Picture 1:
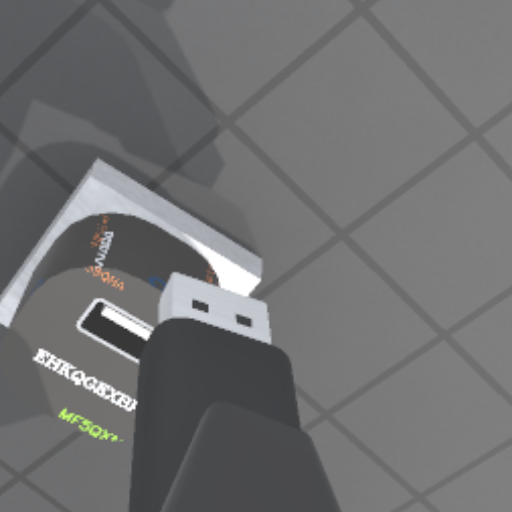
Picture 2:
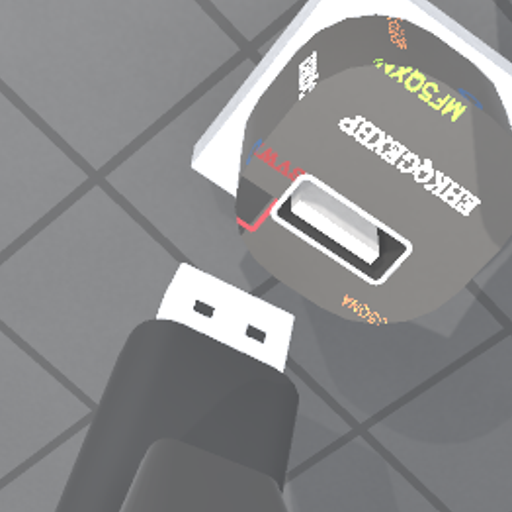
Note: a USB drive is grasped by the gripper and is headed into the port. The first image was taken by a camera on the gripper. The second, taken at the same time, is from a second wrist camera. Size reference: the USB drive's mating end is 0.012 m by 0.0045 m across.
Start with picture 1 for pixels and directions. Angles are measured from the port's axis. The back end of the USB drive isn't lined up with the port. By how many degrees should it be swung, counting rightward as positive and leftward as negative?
-6°
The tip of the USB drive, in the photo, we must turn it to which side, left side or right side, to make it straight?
right
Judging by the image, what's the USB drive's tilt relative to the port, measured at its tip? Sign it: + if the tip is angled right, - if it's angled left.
-6°
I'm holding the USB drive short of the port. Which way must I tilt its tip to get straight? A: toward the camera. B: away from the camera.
A
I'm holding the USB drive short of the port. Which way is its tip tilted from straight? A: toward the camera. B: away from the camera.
B
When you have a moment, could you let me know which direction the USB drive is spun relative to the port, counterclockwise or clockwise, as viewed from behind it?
Counterclockwise
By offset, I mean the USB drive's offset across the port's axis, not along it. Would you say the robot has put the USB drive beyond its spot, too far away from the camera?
No
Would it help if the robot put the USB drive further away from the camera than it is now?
Yes
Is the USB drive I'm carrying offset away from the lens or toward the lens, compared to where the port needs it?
It's offset toward the lens.
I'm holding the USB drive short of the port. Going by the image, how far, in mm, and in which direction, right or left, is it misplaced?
8.7 mm, right
